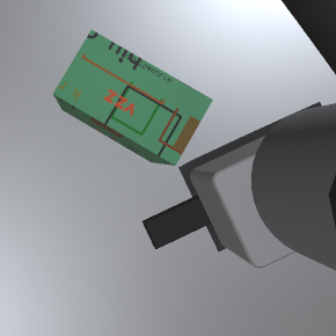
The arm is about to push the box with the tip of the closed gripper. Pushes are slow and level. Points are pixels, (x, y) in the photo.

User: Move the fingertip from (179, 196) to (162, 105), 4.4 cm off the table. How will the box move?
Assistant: It slides, and turns counterclockwise by about 25° (seen from above).
